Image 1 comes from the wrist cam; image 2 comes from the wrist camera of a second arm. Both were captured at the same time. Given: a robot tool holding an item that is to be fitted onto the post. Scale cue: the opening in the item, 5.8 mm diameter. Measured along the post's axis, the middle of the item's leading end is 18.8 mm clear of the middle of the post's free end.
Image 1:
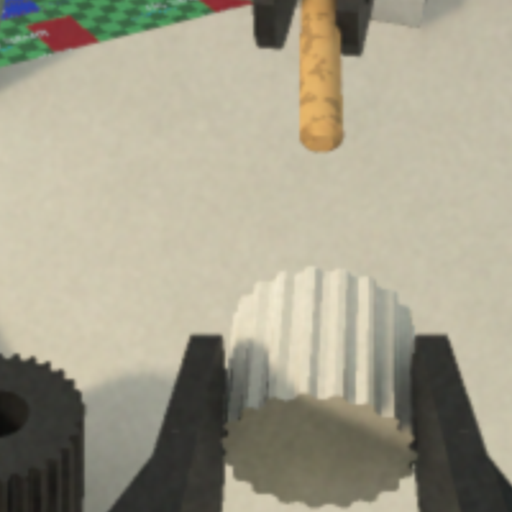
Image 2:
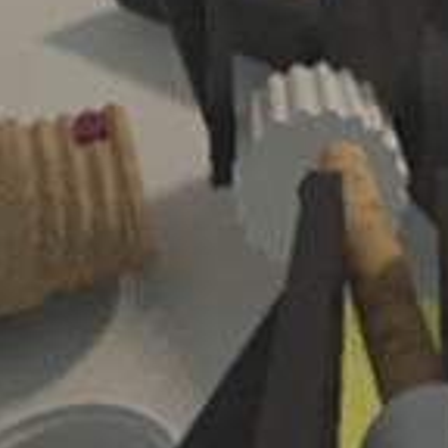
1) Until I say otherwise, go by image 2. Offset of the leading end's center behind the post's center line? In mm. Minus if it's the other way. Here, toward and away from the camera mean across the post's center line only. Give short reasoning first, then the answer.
Image 2: leading end at (321, 192), post at (339, 160)
Image 1: leading end at (323, 327), post at (321, 143)
Let g be the gap along the axis, d the offset away from image 2's camera, and s the offset to the right in image 2
s ≈ -3.0 mm
In image 2 it looks -2.8 mm out along the axis: 0.39 g - 0.92 d - 0.02 s = -2.8
In image 1 it looks 21.3 mm out along the axis: 0.68 g + 0.7 d - 0.19 s = 21.3
Solving: g = 19.0 mm, d = 11.2 mm
So: 11.2

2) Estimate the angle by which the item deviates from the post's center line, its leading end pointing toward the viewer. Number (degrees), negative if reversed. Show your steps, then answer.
Leading end at (321, 192)
10 mm back along its center line: (316, 160)
If it were straight, that would be at (312, 160)
The difference has a component of 1.1 px away from the viewer
At about 7.44 px/mm, that's 1.1 / 7.44 = 0.1 mm
Its tail end leans asin(0.1 / 10) = 1° that way, so its leading end points toward the viewer
So: 1

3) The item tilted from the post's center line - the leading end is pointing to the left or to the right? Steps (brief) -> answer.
Leading end at (321, 192)
10 mm back along its center line: (316, 160)
If it were straight, that would be at (312, 160)
The difference has a component of 3.9 px to the right
At about 7.91 px/mm, that's 3.9 / 7.91 = 0.5 mm
Its tail end leans asin(0.5 / 10) = 3° that way, so its leading end points to the left
So: Left
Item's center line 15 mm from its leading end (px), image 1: (318, 441)
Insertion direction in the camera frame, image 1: [0.02, -0.61, 0.79]
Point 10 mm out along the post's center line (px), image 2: (328, 126)
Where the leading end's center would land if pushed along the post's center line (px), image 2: (340, 263)
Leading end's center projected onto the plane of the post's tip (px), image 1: (322, 209)
